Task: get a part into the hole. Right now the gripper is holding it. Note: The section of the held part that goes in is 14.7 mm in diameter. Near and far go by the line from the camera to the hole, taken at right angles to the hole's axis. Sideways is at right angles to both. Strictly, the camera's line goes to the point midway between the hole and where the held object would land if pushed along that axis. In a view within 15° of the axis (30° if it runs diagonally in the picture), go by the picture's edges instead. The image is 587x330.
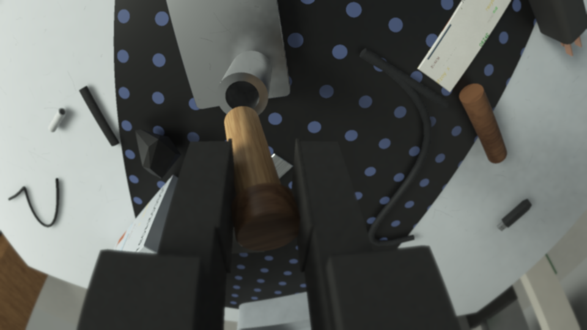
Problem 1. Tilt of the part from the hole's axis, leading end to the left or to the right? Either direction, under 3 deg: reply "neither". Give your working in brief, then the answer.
Leading end at (241, 121)
50 mm back along its center line: (265, 214)
If it were straight, that would be at (219, 208)
The difference has a component of 46.4 px to the right
At about 3.46 px/mm, that's 46.4 / 3.46 = 13.4 mm
Its back end leans asin(13.4 / 50) = 16° that way, so its leading end points to the left
Final answer: Left
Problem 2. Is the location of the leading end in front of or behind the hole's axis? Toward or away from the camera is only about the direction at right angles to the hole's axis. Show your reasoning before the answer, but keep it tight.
Leading end at (241, 121), hole at (242, 96)
Gap along the axis ≈ 7.4 mm
Pushed straight in, it lands at (243, 113)
Its miss has a component of 15.2 px away from the viewer
Scale that way ≈ 2.02 px/mm
Offset = 15.2 / 2.02 = 7.5 mm
Final answer: Behind
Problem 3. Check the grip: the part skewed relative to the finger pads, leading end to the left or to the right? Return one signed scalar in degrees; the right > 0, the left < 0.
-11
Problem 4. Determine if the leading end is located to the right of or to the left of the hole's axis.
Right
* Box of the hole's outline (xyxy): [225, 80, 259, 112]
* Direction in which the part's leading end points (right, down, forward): [-0.26, -0.67, 0.69]
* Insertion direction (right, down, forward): [-0.01, -0.63, 0.78]
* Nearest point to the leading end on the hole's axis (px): (239, 104)
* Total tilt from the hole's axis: 16 deg
